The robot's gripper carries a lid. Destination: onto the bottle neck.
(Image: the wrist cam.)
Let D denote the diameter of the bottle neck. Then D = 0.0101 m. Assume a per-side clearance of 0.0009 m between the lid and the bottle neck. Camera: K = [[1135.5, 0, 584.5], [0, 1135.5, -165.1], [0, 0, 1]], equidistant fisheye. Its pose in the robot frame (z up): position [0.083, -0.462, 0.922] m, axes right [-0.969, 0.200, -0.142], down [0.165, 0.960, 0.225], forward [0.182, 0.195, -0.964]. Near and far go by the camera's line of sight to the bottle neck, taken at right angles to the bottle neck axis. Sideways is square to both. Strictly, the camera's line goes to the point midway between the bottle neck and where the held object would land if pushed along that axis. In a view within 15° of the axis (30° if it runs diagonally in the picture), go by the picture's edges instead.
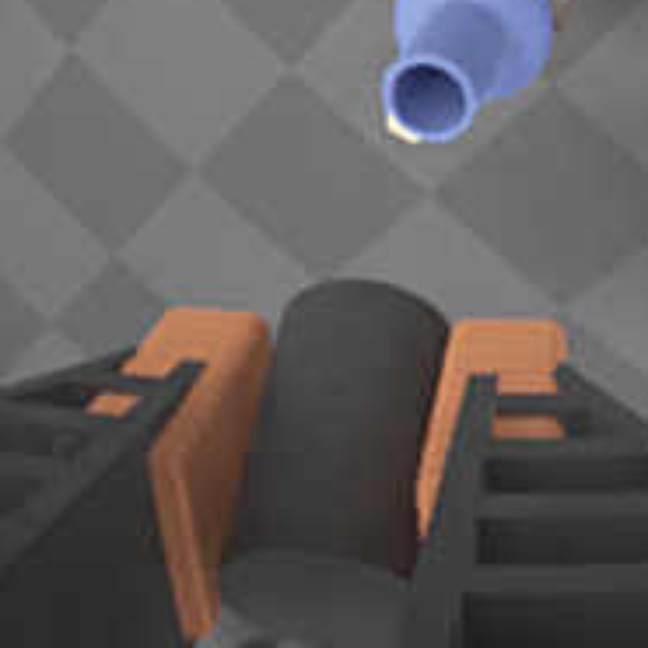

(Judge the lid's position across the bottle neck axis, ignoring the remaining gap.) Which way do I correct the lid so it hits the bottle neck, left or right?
left
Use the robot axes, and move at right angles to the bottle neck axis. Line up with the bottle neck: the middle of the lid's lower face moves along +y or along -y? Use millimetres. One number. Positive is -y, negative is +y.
13
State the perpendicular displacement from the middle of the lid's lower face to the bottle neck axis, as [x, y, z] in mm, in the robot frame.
[-2.8, -13.1, 0.0]
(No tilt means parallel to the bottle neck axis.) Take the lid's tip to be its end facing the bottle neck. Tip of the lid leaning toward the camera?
Yes
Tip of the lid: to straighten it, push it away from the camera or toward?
Away
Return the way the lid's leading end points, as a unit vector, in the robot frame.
[0.12, -0.19, -0.97]
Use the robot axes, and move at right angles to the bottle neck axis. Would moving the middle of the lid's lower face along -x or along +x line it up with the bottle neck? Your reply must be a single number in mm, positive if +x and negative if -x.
-3
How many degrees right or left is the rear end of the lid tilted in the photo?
12.5° right.
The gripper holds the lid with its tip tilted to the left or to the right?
The tip is tilted to the left.
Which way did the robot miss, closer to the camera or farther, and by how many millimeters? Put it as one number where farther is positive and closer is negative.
+12 mm
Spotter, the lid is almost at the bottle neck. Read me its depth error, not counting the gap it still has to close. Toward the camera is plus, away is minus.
-12 mm
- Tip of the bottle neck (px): (428, 99)
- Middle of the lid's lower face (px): (368, 338)
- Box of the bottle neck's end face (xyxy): [382, 55, 475, 141]
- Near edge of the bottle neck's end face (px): (448, 62)
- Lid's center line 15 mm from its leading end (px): (346, 468)
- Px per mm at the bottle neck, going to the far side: 8.2
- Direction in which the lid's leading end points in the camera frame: [-0.02, -0.38, 0.92]
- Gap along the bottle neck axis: 24 mm
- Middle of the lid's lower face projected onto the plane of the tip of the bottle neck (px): (434, 207)
